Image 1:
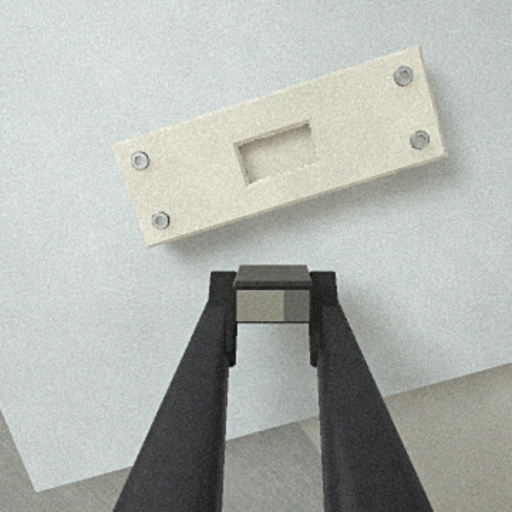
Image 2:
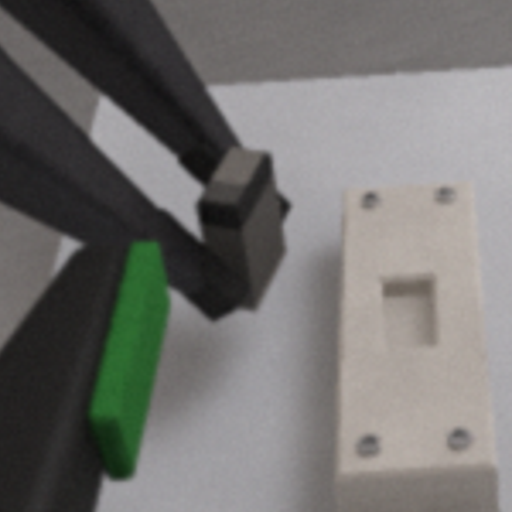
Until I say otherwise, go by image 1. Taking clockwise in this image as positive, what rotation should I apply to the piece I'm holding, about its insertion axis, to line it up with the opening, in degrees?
-17°
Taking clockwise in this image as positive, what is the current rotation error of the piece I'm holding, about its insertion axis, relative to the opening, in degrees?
+17°
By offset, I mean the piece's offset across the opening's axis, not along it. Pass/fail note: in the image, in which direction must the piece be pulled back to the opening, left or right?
Right
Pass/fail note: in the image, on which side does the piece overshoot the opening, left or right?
Left
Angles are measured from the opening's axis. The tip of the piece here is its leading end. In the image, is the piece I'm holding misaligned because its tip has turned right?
No
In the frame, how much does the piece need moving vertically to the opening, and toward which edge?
29 mm, toward the top edge
